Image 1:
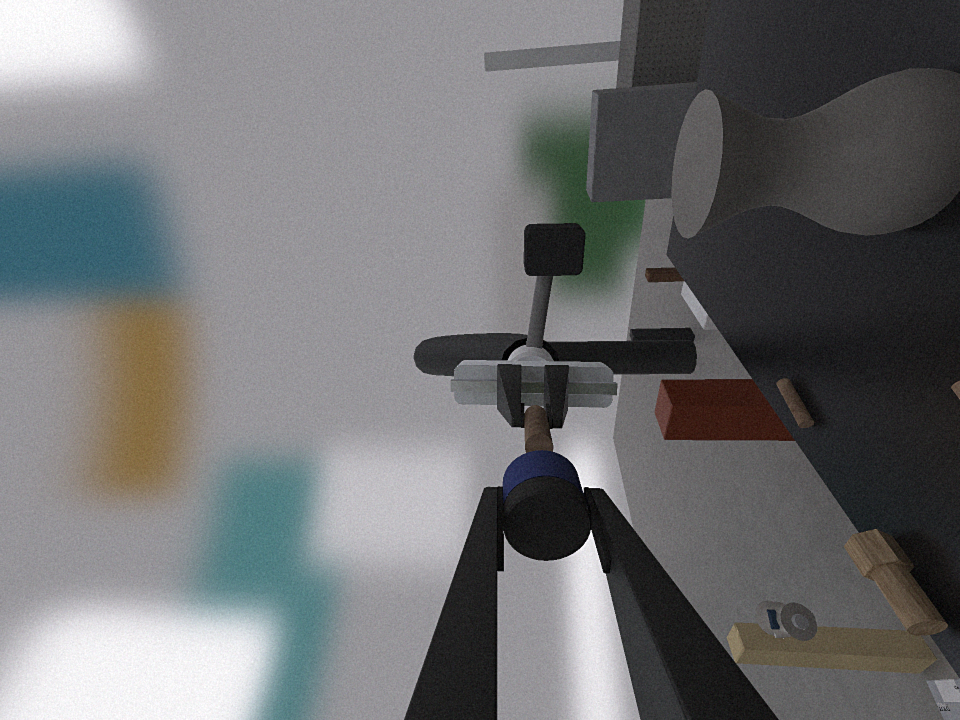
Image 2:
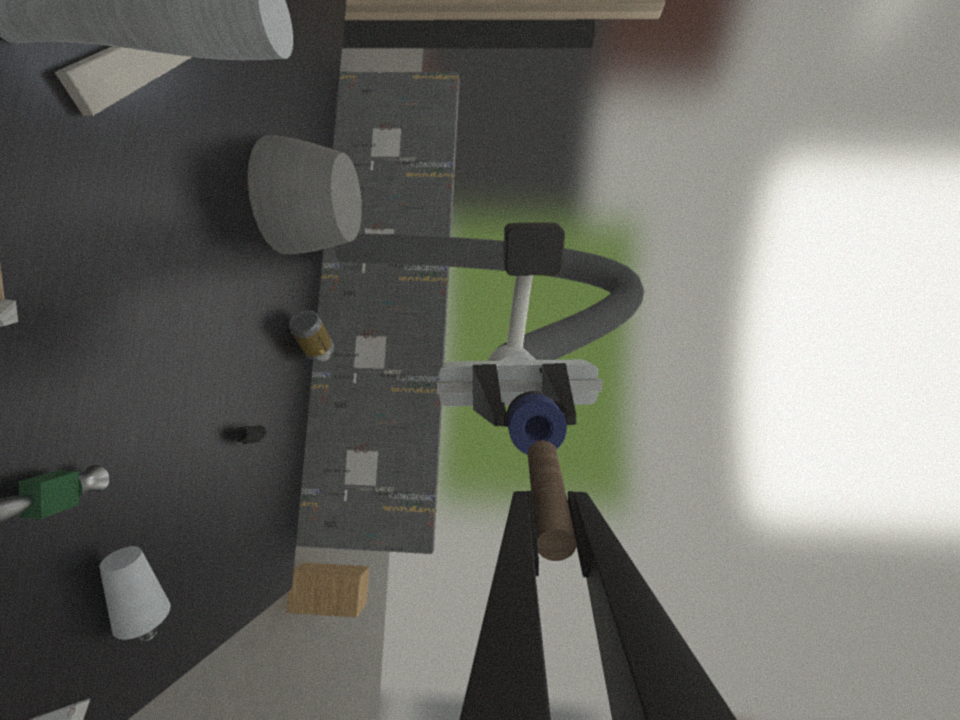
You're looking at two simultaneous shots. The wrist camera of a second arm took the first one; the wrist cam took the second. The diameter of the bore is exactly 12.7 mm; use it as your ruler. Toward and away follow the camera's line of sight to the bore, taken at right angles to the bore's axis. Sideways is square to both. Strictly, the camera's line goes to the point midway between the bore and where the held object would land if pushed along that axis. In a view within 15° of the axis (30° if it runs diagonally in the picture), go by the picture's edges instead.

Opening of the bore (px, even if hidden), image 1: (540, 482)
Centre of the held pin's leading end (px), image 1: (539, 447)
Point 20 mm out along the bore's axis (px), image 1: (536, 453)
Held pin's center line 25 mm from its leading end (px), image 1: (537, 430)
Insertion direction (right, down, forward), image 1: [-0.03, 0.35, -0.94]
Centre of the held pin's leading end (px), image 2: (542, 453)
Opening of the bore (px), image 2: (538, 429)
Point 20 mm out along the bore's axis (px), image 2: (544, 441)
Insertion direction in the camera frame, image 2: [-0.01, -0.13, 0.99]
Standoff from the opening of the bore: 28.3 mm
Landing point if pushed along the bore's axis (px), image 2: (533, 433)
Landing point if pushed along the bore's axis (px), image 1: (545, 487)
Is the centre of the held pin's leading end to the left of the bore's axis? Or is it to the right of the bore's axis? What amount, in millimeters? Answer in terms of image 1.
1.6 mm right
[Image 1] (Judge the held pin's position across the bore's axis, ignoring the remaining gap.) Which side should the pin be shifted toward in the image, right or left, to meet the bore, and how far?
Left, 1.6 mm
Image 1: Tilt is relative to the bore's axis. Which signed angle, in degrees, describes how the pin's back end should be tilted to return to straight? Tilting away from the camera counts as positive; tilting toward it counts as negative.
-13°
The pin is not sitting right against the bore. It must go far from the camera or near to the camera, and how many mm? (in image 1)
Near to the camera, by 2.6 mm.
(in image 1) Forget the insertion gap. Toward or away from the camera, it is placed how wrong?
Too far away from the camera
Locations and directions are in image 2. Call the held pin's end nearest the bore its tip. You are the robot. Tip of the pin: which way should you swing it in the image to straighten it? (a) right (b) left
b
